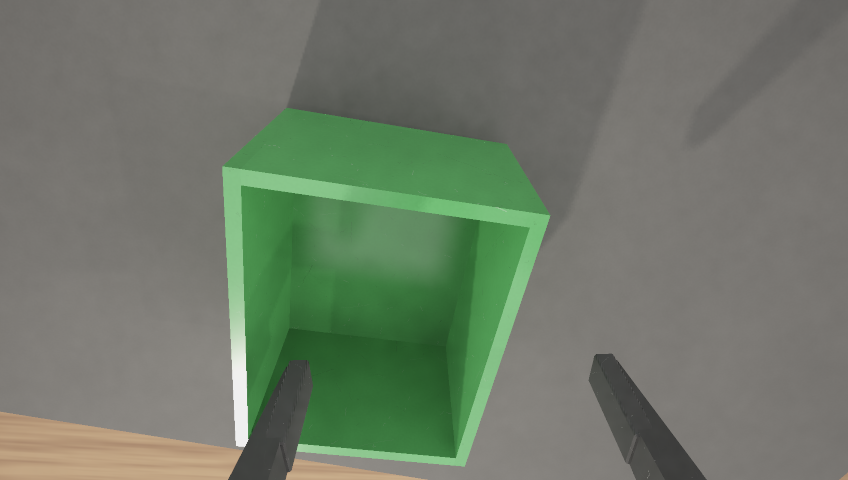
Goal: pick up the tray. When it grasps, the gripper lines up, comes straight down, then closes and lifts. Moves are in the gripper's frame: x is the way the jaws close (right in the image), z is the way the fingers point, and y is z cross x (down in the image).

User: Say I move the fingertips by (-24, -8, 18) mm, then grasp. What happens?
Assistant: It's held firmly, and lifts cleanly.

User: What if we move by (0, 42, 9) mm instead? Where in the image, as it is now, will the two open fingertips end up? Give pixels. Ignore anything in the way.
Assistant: (330, 437) and (563, 432)

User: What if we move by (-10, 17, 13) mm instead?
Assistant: (296, 379) and (542, 374)
